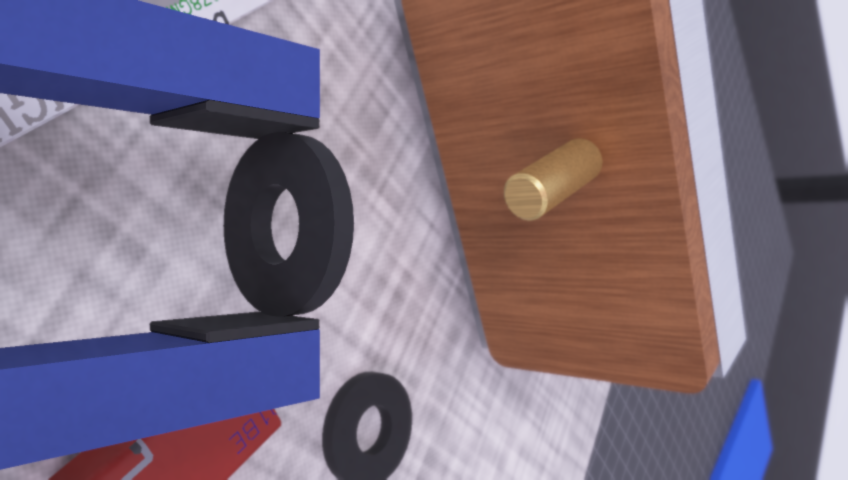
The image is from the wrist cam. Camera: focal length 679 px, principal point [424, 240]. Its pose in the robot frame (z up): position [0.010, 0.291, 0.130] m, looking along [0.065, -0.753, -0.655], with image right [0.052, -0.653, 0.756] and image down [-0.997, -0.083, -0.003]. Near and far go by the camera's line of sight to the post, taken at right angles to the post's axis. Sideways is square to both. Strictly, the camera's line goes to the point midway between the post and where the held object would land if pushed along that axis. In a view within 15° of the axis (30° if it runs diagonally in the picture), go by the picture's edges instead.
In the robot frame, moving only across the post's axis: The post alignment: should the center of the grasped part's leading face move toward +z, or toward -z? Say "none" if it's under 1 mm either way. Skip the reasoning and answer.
+z
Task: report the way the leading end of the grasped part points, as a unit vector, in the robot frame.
[0.08, -1.00, 0.02]
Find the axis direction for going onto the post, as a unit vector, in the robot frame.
[0.45, -0.89, 0.00]
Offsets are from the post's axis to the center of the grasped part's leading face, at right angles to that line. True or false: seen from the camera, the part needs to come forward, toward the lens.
True
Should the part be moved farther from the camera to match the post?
No
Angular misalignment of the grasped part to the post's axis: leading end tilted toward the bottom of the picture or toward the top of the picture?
down
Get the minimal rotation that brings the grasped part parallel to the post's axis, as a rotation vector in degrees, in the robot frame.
[1, 0, 22]
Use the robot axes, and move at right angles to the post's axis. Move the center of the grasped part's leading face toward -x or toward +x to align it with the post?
-x
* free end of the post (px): [523, 198]
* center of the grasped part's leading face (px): [294, 224]
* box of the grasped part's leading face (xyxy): [244, 135, 354, 314]
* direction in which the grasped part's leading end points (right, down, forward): [0.67, 0.00, 0.75]
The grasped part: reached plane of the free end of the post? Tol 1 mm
no
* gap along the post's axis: 48.3 mm
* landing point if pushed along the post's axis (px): [462, 143]
